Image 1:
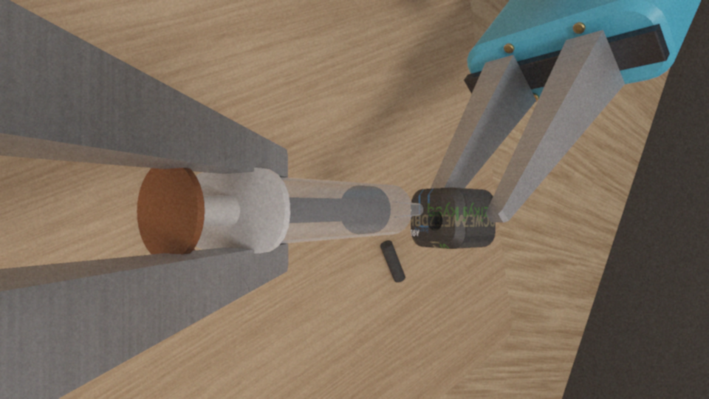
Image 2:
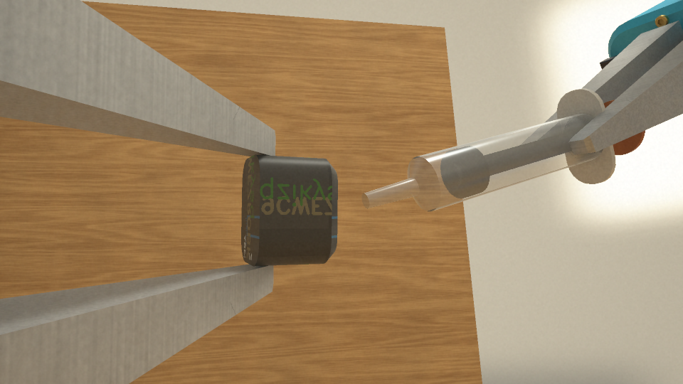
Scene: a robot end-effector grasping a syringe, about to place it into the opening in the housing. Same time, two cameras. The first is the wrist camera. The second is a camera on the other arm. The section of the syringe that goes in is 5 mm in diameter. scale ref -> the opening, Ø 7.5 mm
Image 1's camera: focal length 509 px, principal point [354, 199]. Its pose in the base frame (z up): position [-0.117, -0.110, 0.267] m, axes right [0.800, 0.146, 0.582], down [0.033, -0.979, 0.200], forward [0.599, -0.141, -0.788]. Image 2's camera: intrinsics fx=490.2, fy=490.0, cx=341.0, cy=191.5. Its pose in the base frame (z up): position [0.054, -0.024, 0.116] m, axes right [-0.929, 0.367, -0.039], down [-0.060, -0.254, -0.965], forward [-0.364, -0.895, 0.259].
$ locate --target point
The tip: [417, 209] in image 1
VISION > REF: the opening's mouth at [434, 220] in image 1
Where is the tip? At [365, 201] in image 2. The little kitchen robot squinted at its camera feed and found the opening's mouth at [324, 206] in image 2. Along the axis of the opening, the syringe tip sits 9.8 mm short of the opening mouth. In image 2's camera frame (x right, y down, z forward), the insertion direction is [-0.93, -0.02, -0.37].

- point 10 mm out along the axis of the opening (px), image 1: [414, 220]
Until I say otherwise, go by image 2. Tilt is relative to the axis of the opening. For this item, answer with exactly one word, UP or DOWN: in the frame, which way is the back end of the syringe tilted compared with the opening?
UP
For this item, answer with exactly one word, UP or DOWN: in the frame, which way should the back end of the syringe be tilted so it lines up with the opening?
DOWN
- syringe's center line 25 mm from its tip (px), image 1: [377, 209]
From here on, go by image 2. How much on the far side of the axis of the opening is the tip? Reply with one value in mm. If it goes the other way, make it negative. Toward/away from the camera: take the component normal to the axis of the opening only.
-3.6
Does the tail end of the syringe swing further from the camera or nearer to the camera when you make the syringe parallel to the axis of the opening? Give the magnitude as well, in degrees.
nearer, 1°
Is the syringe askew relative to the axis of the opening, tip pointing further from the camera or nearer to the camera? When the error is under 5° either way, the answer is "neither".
neither
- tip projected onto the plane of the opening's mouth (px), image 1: [437, 209]
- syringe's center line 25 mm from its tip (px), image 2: [444, 177]
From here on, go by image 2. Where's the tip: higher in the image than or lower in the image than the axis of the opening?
higher
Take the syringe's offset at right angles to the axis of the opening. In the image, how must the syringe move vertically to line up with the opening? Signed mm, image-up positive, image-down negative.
-1.5 mm
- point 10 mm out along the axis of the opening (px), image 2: [360, 206]
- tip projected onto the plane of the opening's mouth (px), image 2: [329, 200]
